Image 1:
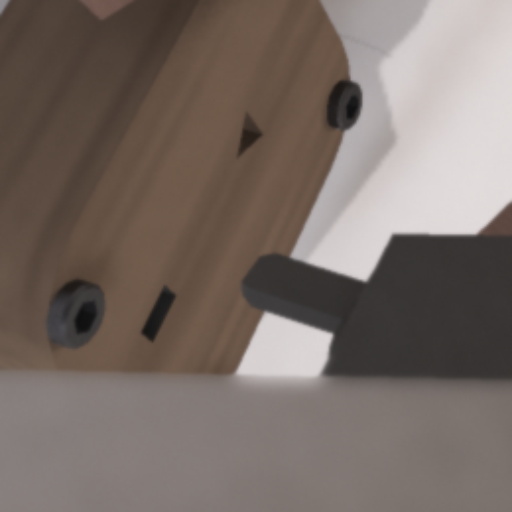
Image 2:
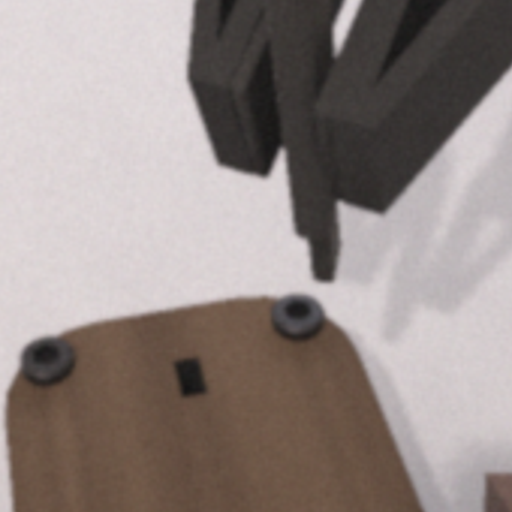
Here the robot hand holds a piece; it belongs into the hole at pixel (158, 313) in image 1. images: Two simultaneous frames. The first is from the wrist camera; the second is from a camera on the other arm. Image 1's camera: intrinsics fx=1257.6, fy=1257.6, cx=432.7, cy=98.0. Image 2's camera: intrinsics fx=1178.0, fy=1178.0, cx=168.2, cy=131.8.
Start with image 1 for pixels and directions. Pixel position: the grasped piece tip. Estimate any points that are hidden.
(251, 275)

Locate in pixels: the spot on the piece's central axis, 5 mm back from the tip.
(301, 291)

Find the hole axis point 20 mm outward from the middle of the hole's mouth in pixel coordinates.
(326, 370)

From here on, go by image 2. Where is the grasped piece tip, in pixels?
(327, 270)

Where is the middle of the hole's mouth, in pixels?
(190, 377)

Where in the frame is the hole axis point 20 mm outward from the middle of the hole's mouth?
(181, 247)

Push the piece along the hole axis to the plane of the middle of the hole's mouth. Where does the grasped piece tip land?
(323, 372)

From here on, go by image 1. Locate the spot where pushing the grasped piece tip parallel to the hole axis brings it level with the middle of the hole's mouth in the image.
(107, 230)

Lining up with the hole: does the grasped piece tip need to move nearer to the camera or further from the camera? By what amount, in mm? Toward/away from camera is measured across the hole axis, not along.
further, 14 mm

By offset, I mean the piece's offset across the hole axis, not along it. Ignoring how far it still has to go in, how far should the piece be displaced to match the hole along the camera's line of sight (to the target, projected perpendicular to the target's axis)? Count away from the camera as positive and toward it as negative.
+14 mm

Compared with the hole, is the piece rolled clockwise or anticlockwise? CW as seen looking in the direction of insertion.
clockwise

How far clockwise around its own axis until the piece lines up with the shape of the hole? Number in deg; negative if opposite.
-25.0

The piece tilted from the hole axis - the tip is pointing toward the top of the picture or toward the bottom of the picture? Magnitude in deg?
up, 0.4 deg

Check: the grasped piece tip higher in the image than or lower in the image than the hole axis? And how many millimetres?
higher, 6 mm

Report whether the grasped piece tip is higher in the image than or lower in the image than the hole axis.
higher

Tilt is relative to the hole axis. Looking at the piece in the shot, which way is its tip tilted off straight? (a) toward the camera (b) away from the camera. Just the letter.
a

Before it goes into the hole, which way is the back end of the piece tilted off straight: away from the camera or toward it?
The back end is tilted 6.2° away from the camera.

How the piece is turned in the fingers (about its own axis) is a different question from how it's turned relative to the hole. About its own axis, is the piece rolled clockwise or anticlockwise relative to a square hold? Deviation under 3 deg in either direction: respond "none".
anticlockwise

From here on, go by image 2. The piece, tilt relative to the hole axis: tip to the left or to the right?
right

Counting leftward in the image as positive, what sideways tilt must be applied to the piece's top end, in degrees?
-5.7°
